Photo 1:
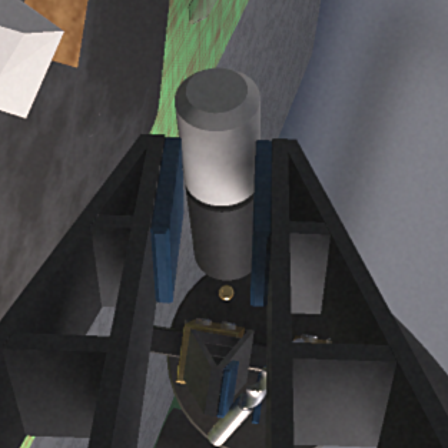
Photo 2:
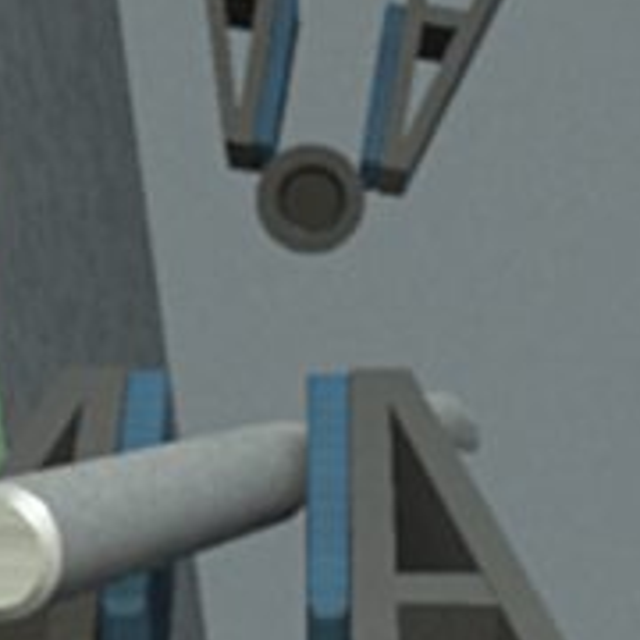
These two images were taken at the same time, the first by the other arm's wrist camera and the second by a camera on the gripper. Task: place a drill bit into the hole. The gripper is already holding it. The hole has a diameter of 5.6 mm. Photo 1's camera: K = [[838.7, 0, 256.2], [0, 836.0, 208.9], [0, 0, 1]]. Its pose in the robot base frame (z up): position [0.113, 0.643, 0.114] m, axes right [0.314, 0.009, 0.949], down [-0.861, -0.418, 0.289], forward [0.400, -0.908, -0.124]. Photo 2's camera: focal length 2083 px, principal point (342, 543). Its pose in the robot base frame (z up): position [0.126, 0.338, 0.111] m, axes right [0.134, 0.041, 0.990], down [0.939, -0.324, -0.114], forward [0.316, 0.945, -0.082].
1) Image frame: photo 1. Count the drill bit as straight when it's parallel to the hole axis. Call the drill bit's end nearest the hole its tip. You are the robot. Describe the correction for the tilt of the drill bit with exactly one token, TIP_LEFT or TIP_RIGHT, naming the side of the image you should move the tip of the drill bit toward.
TIP_LEFT

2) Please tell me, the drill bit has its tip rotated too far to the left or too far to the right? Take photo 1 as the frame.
Too far to the right.

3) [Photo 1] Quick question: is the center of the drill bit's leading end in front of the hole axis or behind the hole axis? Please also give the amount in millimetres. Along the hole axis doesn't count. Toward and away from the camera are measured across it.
Behind, 12.9 mm
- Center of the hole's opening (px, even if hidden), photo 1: (227, 251)
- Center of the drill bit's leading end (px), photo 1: (295, 345)
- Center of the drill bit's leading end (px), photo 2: (454, 421)
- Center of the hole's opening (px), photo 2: (310, 199)
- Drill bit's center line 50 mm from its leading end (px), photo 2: (157, 506)
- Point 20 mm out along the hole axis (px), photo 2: (309, 197)
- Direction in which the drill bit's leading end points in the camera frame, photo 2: [0.30, -0.13, 0.95]
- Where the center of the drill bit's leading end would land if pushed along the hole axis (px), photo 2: (414, 361)
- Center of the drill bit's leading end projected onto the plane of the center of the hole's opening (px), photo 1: (306, 182)

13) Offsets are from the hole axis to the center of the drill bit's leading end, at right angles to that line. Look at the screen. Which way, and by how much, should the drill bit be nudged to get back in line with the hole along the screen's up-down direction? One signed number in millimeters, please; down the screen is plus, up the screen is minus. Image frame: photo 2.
-14.8 mm

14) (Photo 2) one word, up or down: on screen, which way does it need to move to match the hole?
up
